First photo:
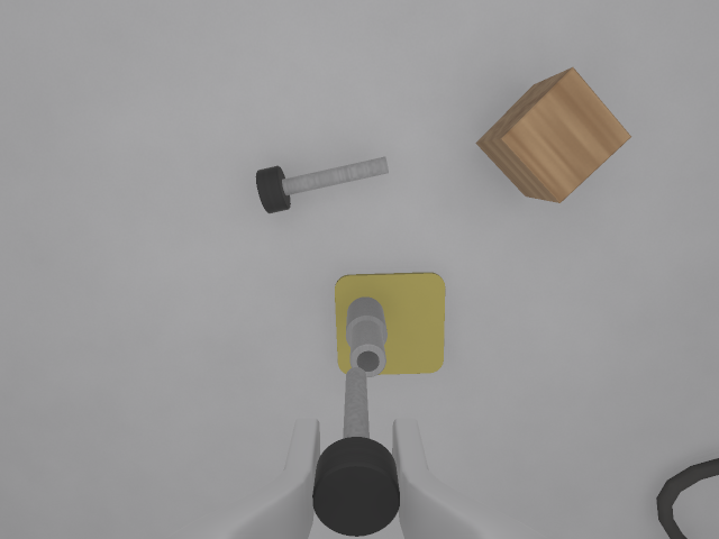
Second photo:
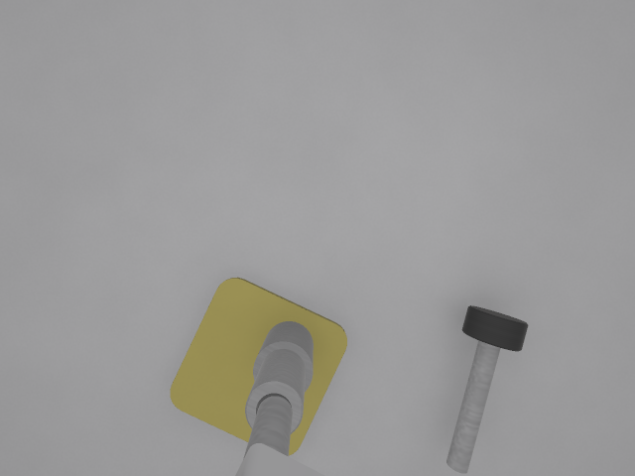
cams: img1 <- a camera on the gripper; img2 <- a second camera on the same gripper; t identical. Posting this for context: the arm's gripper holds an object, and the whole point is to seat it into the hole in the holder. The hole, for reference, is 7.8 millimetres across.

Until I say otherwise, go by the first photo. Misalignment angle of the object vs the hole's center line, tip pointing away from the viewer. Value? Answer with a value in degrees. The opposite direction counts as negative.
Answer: 1

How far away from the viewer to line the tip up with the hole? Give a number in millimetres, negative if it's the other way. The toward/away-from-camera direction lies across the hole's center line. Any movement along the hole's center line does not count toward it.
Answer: -0.6

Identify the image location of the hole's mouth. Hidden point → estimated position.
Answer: [368, 361]

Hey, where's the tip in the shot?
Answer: [356, 376]

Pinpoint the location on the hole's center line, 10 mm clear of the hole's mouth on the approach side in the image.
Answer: [369, 376]

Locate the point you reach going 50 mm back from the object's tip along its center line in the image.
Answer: [356, 500]

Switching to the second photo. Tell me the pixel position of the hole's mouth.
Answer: [273, 411]

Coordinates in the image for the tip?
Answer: [275, 413]

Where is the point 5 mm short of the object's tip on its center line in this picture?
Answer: [272, 427]

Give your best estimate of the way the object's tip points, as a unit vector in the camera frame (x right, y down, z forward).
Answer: [-0.01, -0.01, 1.00]

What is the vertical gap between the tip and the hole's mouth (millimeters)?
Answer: 8.8 mm

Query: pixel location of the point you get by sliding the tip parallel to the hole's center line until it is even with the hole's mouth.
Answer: [279, 392]

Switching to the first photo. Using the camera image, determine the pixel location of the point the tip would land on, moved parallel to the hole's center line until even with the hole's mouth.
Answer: [356, 363]
